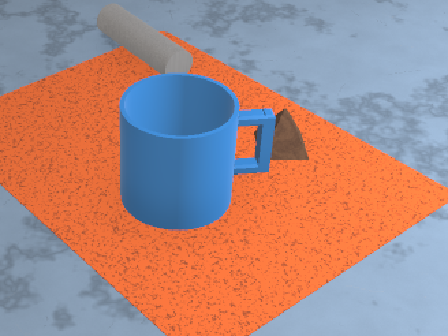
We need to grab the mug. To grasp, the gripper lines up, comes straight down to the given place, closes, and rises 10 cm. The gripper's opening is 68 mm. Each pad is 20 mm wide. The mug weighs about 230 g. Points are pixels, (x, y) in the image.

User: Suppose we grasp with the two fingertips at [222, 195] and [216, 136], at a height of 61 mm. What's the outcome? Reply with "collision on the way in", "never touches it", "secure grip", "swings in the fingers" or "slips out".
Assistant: secure grip
